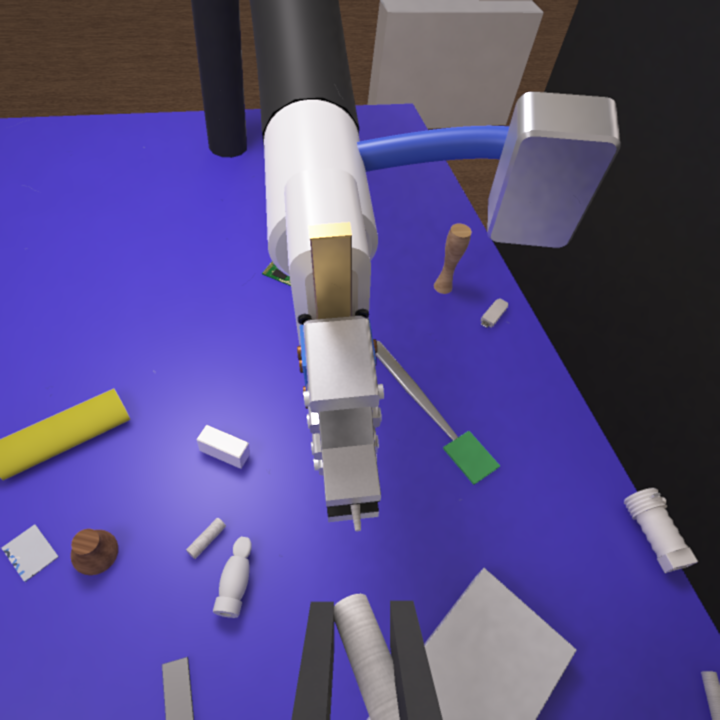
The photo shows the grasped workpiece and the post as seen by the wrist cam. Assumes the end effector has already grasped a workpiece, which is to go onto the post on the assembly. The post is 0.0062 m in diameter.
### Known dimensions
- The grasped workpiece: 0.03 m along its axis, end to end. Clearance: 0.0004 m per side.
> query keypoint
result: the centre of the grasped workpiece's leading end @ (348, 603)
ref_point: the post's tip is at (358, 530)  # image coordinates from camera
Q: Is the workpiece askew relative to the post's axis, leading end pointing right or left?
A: Left
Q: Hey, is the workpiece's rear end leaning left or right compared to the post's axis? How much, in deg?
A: 16° right
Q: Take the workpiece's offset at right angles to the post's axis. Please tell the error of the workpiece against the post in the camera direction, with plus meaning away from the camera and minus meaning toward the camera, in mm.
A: -19 mm
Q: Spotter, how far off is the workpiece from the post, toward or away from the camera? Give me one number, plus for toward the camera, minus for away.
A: +19 mm
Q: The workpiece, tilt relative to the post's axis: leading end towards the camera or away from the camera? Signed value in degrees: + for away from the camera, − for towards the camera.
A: 9
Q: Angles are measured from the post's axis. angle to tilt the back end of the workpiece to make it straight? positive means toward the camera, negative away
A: -9°
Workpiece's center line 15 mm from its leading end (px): (372, 665)
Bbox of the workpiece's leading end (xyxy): [330, 593, 365, 613]
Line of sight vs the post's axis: 72°
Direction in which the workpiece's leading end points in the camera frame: [-0.38, -0.65, 0.65]
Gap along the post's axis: 24 mm
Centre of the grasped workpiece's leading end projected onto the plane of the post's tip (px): (339, 510)
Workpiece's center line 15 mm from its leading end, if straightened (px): (355, 672)
